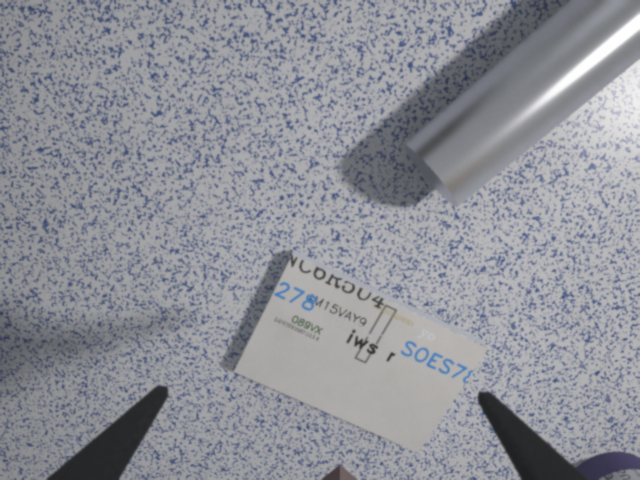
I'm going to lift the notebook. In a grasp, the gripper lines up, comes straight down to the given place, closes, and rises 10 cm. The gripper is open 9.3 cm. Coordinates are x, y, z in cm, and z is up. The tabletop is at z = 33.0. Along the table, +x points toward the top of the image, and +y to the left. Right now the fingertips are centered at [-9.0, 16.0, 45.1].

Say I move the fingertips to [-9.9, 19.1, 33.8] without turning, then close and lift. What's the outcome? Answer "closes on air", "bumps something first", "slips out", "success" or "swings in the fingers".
bumps something first
